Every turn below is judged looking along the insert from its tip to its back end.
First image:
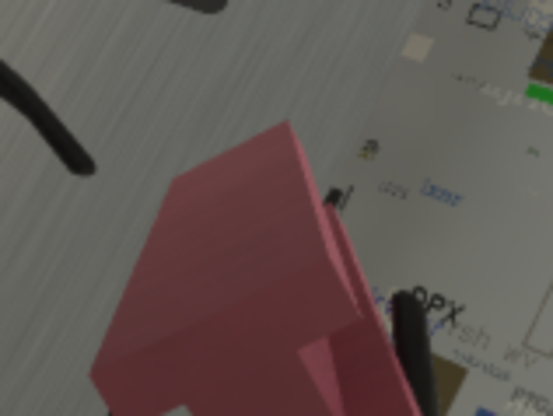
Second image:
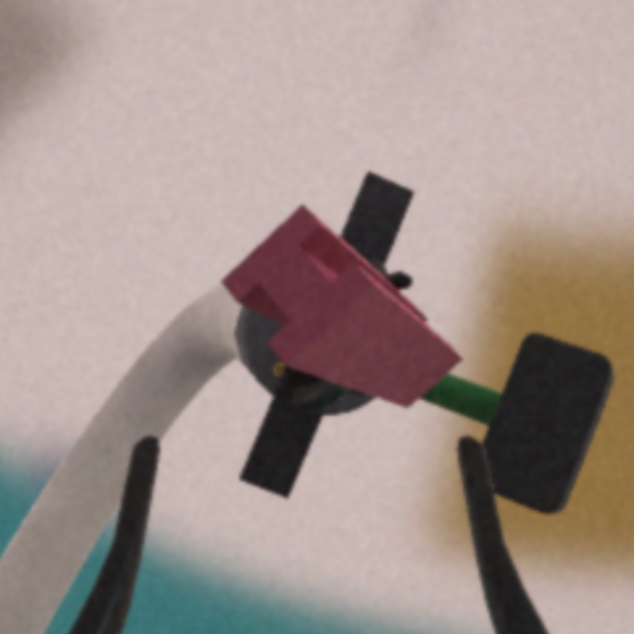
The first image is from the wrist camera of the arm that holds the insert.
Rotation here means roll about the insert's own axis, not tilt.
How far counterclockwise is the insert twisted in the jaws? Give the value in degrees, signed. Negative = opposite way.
-27

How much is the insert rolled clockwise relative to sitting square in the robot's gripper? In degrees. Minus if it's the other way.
27
